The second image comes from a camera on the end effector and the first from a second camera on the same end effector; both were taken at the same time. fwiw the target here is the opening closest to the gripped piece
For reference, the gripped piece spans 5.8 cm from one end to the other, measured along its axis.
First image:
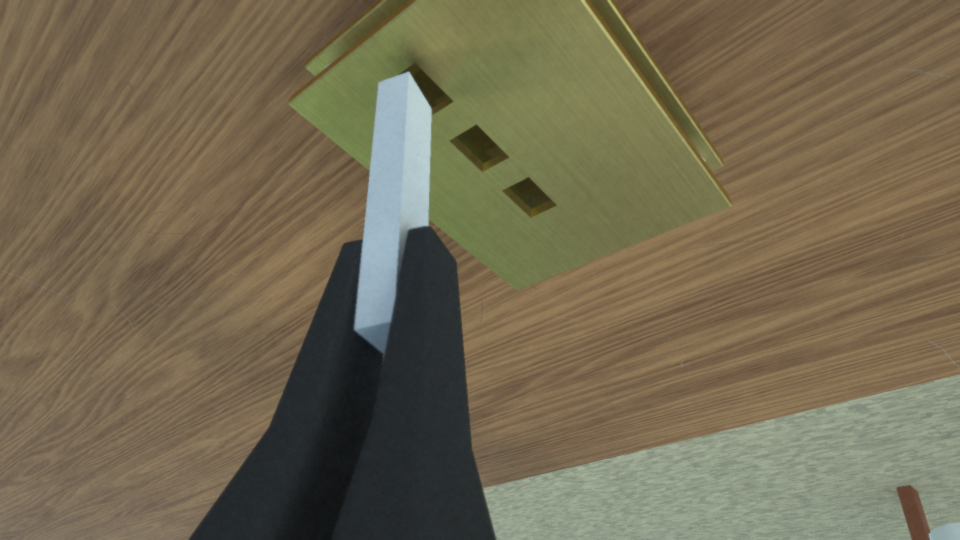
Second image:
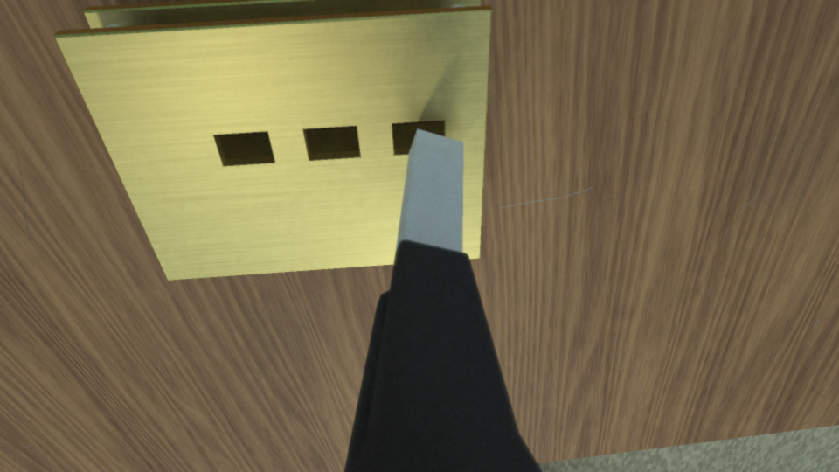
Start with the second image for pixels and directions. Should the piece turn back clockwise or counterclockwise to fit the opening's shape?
counterclockwise
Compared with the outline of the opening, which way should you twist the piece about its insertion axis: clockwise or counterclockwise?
Twist it counterclockwise.
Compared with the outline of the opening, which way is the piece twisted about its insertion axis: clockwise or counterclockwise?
It's twisted clockwise.
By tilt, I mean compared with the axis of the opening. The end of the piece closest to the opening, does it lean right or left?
It leans right.
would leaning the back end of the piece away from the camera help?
no
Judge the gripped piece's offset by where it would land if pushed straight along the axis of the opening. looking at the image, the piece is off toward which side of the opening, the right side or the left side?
the right side
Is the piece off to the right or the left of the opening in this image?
The right
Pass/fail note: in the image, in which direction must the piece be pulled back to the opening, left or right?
Left
